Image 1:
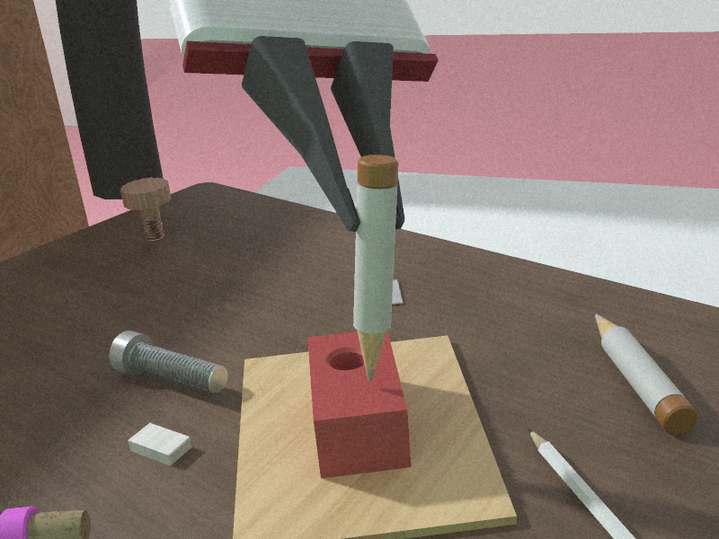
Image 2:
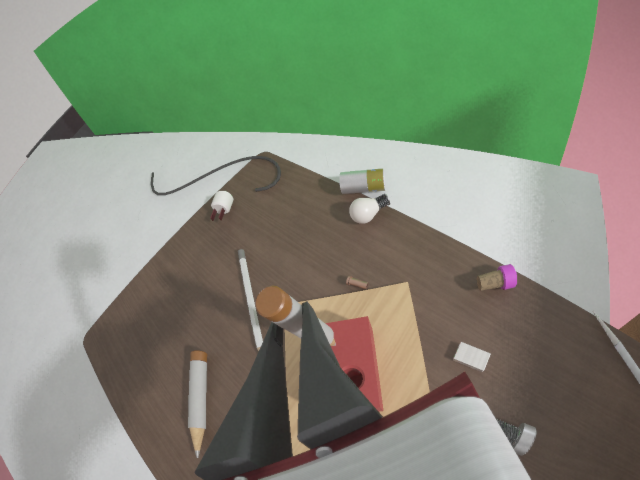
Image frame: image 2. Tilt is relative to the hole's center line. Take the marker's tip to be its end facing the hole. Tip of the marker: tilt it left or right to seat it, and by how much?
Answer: Left by 6°
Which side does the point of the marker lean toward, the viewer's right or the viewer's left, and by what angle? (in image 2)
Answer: The viewer's right, 6°
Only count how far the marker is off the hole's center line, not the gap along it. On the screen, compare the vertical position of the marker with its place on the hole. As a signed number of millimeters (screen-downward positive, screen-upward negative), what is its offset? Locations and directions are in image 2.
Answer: -27.3 mm
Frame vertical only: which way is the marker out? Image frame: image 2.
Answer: Toward the top
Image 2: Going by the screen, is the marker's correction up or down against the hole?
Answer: The correction is down on the screen.
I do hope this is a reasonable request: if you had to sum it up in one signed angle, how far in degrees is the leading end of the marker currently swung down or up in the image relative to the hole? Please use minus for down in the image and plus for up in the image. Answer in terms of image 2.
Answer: +4°
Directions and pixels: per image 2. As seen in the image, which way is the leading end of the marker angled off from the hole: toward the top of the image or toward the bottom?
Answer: top
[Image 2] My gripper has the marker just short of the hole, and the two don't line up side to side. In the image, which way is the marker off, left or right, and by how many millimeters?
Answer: Left, 11.0 mm
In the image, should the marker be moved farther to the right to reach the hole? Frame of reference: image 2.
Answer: Yes
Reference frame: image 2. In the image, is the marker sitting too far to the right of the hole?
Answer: No
